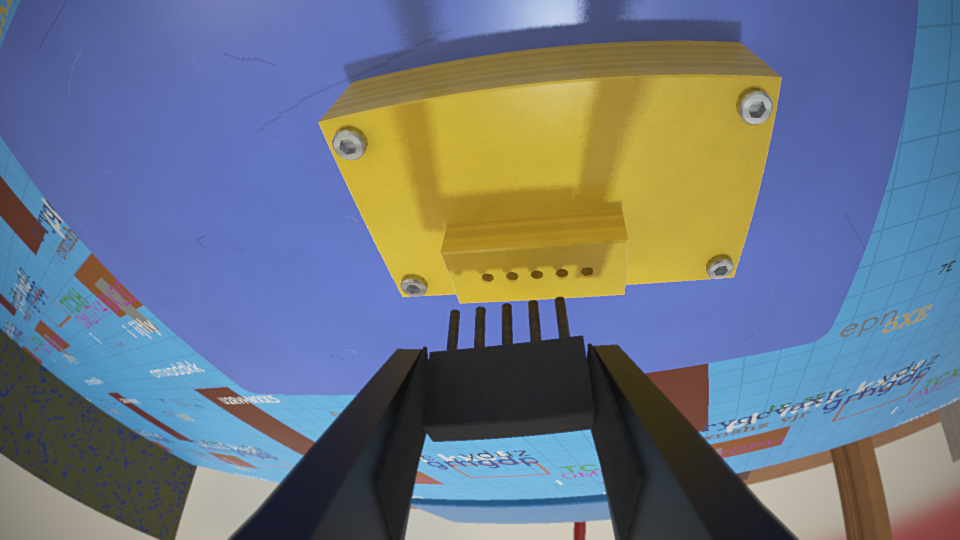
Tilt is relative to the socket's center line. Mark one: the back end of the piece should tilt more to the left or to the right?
left
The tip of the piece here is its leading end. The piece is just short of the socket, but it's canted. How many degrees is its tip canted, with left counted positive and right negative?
+4.5°
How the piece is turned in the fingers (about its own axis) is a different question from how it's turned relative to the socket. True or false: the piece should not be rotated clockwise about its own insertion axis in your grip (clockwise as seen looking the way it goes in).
False
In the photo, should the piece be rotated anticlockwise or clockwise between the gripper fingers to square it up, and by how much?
It should be rotated 8.5° clockwise between the fingers.
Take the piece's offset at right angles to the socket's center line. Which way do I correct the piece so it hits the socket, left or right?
right
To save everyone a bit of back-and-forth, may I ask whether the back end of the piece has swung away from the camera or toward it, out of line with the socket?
Toward
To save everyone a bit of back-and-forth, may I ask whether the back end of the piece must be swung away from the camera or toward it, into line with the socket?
Away
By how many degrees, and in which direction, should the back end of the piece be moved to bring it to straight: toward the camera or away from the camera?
4.7°, away from the camera
